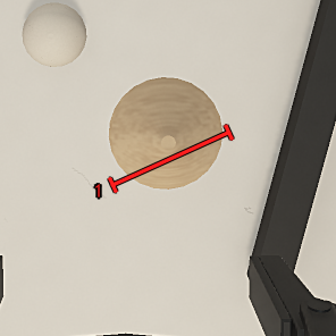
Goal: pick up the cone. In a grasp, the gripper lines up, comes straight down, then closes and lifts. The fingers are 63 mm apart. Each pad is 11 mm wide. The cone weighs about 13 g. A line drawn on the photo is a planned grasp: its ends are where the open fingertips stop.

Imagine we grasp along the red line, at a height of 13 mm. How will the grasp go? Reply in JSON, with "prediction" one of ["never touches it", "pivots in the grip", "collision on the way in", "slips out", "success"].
{"prediction": "slips out"}
